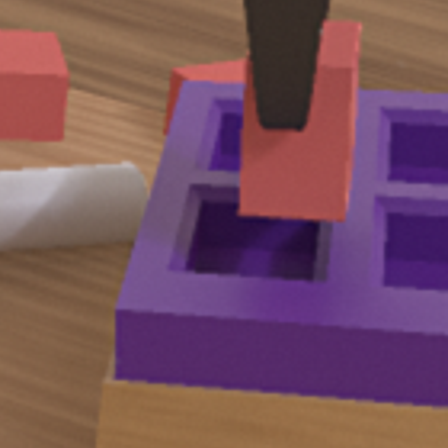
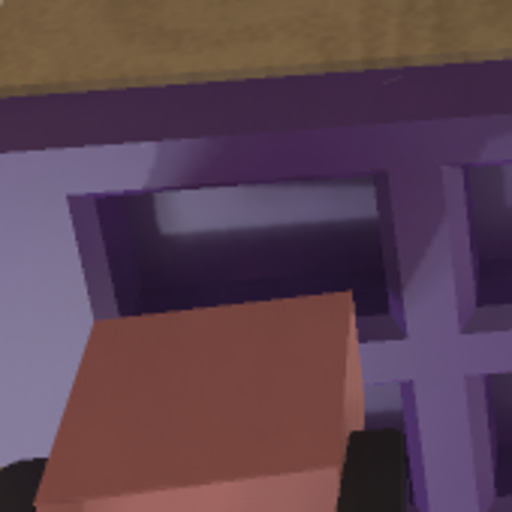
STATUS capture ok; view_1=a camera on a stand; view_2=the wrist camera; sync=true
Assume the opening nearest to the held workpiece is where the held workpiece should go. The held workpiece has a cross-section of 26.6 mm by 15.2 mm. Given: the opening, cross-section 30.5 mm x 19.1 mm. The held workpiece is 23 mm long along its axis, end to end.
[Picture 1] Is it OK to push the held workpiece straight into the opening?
Not yet. Tilt the held workpiece's tail end 4 degrees toward the camera, pivoting on its leading end. Shift the held workpiece 6 mm left. Then slide it straight in.
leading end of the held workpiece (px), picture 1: [297, 190]
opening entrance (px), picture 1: [254, 230]
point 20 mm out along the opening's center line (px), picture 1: [259, 107]
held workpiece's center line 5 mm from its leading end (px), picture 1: [299, 158]
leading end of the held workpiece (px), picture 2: [233, 361]
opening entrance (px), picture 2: [242, 269]
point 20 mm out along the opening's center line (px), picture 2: [201, 409]
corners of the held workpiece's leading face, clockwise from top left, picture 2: [94, 319], [351, 289], [364, 401], [116, 432]
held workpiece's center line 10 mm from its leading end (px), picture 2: [220, 434]
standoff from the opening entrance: 7 mm
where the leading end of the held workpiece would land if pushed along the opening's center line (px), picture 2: [246, 314]
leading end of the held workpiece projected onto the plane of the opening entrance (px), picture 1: [295, 234]
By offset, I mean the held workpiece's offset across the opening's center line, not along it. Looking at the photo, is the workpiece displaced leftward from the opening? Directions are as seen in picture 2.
No
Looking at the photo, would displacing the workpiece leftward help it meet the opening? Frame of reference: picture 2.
Yes
